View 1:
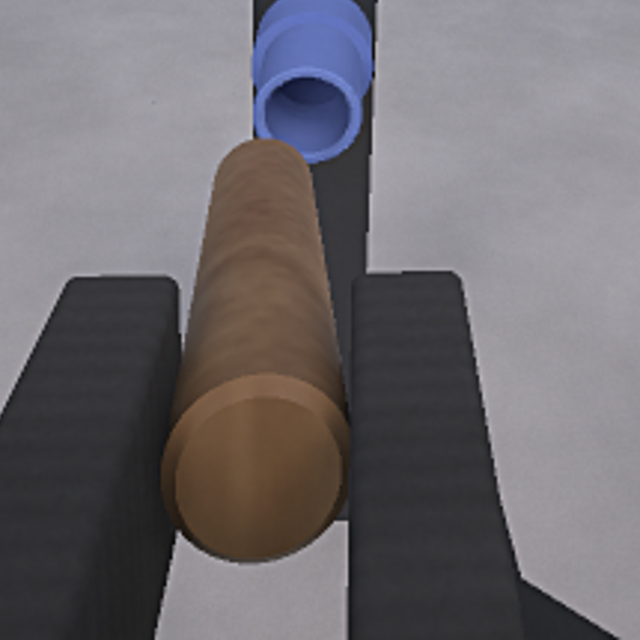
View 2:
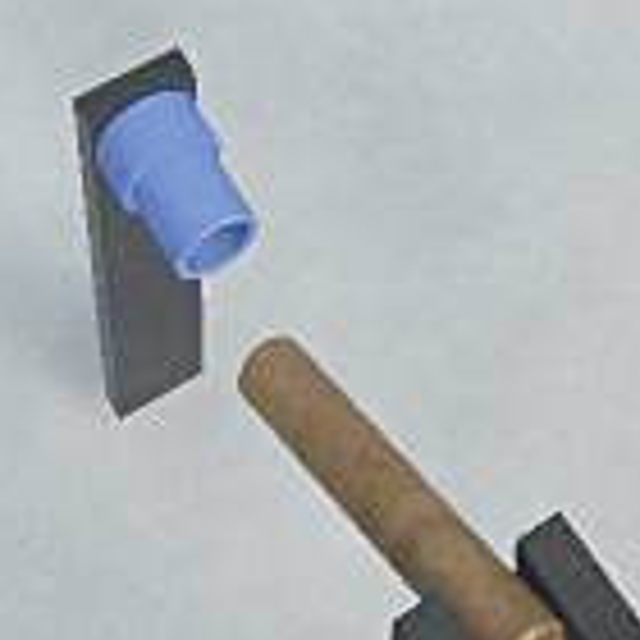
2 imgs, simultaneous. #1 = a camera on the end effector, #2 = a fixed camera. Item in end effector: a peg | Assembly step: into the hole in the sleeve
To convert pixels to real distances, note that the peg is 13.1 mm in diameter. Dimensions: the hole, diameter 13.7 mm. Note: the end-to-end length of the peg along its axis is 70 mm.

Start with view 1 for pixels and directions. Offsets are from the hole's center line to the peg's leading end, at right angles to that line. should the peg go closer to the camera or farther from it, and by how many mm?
farther from the camera, 2.9 mm

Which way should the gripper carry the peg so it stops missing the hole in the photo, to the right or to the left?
It should carry it to the right.

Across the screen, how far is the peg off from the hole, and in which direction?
5.2 mm to the left
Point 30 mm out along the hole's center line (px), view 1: (295, 231)
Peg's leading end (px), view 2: (265, 364)
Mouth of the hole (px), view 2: (219, 248)
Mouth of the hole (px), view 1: (307, 117)
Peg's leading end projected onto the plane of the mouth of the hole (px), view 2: (195, 252)
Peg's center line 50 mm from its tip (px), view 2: (450, 568)

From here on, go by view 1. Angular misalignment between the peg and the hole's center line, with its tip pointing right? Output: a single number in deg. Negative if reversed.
-3

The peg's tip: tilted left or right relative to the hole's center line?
Left
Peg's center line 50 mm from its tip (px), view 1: (260, 347)
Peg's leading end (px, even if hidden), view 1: (262, 183)

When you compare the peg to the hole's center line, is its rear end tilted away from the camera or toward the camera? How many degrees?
Toward, 18°
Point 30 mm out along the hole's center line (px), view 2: (306, 387)
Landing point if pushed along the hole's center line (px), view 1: (277, 97)

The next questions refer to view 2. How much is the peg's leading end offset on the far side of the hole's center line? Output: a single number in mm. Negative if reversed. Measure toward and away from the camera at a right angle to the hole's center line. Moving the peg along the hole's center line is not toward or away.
-4.5

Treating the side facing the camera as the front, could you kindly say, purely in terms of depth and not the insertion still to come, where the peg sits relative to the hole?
In front of it

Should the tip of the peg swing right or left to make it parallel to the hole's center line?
Right

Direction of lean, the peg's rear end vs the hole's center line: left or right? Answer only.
Right
